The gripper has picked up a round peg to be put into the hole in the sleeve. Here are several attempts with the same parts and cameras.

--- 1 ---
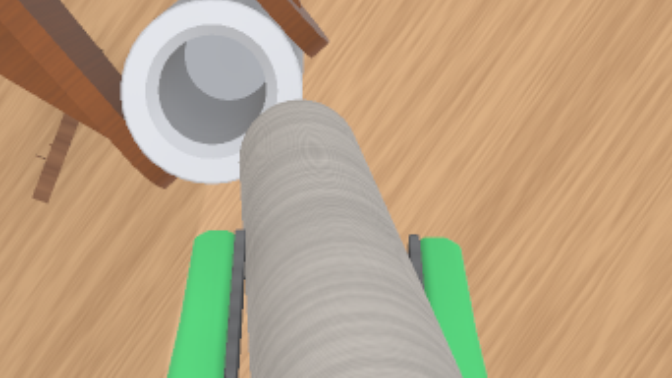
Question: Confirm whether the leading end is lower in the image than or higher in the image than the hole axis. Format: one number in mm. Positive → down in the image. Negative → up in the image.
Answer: 7

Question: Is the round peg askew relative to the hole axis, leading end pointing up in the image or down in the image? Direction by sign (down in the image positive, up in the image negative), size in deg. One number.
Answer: -3

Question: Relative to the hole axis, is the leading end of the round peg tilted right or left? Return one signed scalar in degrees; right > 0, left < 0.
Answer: -4
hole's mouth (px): (211, 91)

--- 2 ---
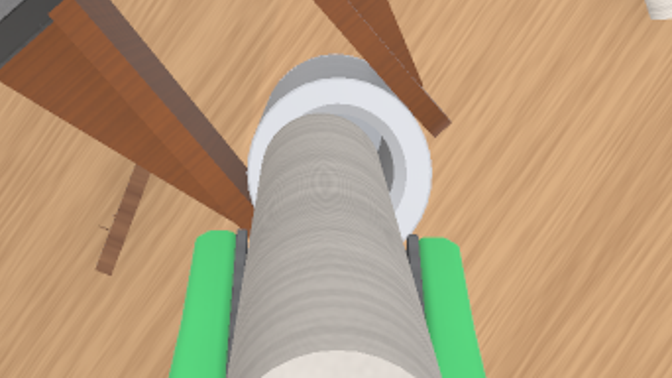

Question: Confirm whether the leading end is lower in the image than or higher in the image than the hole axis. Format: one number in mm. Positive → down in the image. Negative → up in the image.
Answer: -3

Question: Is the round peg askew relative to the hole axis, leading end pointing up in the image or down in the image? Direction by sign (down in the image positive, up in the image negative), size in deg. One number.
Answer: -3

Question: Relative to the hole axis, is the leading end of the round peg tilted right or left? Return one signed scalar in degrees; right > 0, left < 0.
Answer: -1
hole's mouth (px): (339, 172)

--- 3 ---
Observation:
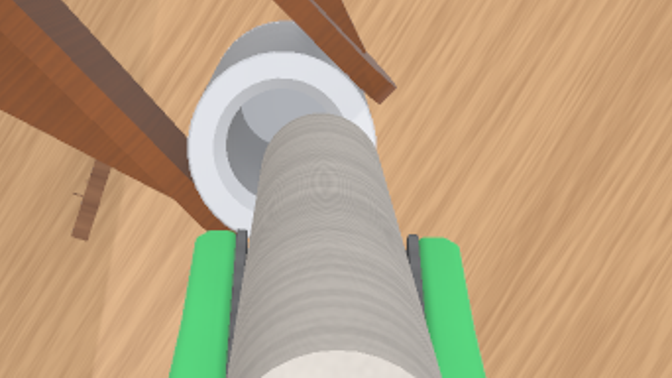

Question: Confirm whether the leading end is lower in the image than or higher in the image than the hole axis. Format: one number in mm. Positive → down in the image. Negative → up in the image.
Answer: 1

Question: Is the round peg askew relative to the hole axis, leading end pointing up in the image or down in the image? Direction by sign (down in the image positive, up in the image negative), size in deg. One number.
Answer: 0

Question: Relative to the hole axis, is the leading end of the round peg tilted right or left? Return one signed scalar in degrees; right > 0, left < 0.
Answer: 0
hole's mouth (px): (281, 147)

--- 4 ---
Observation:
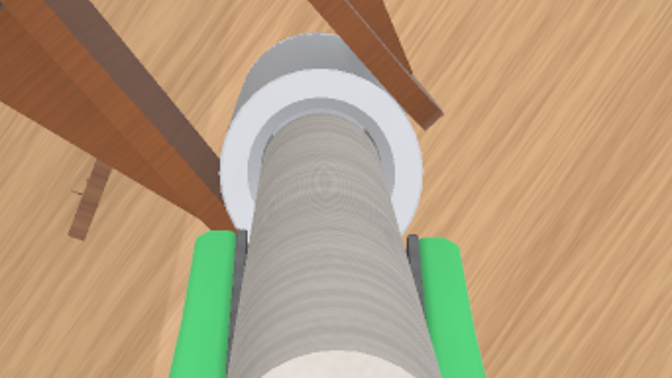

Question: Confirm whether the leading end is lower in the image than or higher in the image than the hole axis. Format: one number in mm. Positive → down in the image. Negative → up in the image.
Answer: 0

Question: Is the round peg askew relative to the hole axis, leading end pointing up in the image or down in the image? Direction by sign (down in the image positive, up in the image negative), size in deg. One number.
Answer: 0

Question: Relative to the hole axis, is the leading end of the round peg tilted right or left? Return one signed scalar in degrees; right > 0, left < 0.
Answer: 0
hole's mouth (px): (321, 172)

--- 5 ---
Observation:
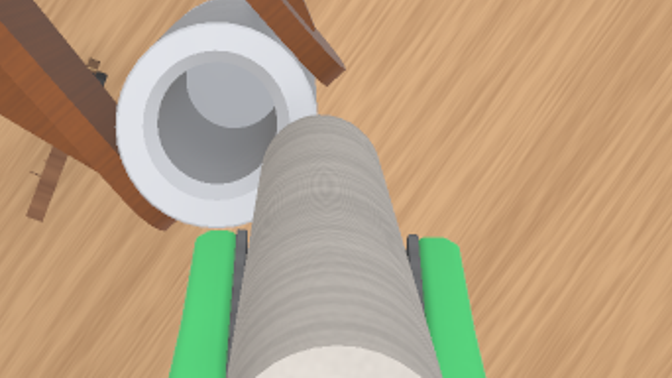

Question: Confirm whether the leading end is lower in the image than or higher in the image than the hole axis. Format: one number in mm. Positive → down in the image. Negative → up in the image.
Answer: 7

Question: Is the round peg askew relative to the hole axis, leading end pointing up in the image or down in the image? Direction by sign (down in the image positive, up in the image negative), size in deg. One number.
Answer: 0

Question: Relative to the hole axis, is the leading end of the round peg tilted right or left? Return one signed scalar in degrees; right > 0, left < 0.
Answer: 0
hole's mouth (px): (216, 125)

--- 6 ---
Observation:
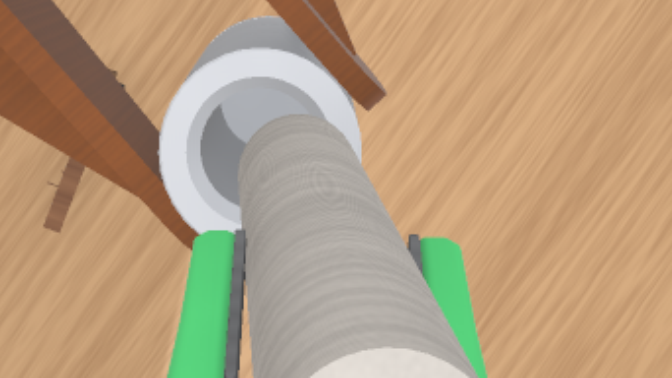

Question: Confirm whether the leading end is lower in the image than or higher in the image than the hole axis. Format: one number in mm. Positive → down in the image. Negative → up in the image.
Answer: 3

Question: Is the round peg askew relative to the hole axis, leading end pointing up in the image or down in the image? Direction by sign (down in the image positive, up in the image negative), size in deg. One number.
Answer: 0

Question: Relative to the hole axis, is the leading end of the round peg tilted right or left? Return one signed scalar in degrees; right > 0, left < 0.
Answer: -4
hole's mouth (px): (259, 151)

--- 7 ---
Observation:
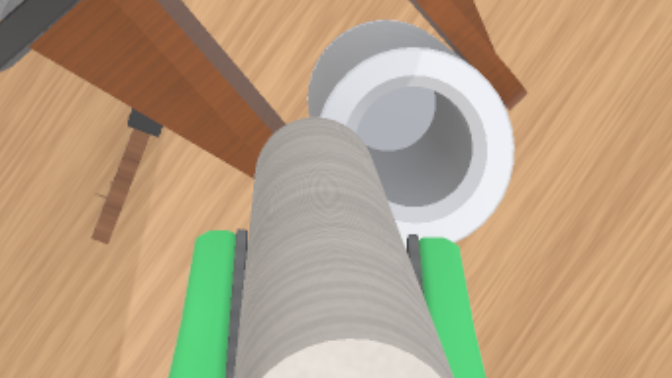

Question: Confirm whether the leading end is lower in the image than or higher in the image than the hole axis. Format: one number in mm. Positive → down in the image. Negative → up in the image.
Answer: 4

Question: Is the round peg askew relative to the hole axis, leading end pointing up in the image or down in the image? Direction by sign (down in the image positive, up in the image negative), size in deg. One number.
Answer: 0

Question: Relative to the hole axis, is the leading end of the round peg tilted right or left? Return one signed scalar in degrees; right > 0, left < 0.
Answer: 0
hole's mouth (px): (414, 148)

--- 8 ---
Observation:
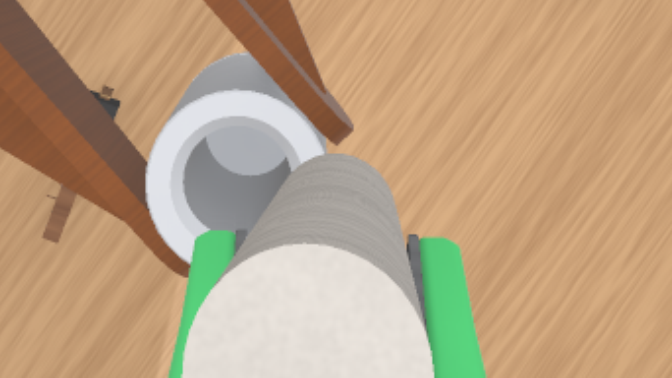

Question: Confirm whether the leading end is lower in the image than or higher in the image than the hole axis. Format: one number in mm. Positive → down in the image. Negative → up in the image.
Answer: 0

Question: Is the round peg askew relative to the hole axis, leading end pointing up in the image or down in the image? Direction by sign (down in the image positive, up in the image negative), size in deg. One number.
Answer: 8

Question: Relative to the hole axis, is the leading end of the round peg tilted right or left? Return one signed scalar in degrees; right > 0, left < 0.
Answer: 3
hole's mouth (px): (237, 184)
